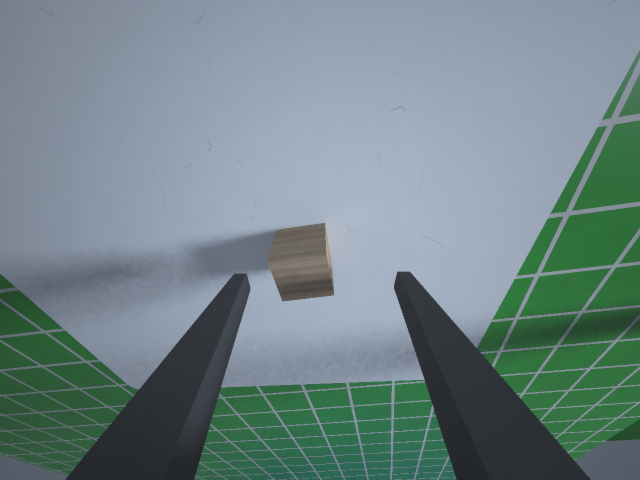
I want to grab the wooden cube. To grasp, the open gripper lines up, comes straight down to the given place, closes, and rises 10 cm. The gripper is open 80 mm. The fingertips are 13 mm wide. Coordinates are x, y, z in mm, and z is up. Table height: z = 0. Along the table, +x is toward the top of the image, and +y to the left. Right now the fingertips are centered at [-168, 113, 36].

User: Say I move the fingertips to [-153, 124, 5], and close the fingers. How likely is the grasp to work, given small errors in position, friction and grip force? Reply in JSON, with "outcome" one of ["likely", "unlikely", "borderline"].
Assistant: {"outcome": "borderline"}

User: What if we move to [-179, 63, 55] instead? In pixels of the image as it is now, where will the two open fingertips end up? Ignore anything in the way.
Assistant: [341, 321] and [499, 319]

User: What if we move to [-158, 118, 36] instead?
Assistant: [234, 266] and [388, 264]

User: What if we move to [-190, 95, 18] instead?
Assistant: [287, 284] and [408, 283]

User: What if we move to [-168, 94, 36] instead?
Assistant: [282, 280] and [429, 278]
